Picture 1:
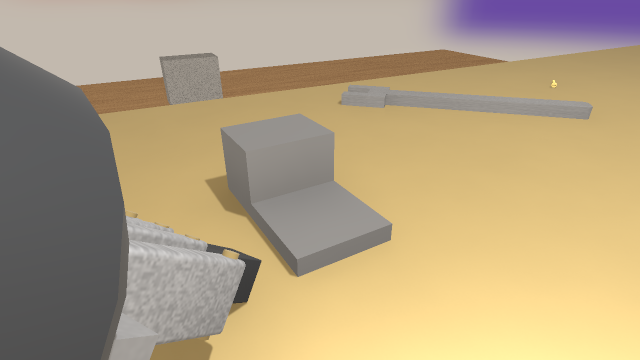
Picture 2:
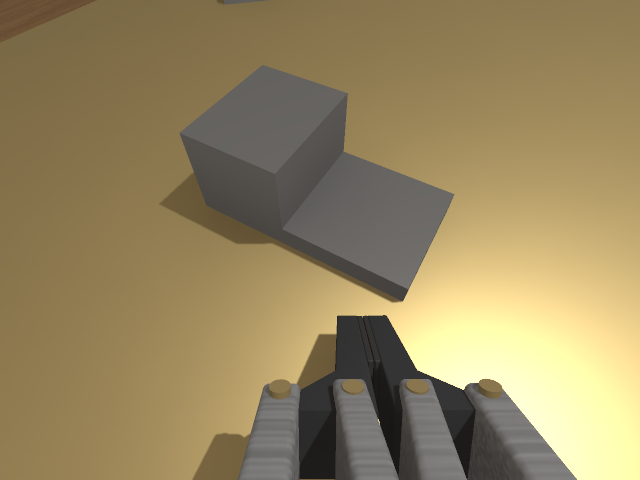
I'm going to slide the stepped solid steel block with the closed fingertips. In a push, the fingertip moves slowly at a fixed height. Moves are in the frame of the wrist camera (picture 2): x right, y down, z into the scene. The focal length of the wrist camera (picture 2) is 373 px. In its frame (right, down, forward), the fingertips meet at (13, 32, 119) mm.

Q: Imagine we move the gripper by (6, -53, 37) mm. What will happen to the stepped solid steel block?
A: It slides, and turns counterclockwise by about 40° (seen from above).
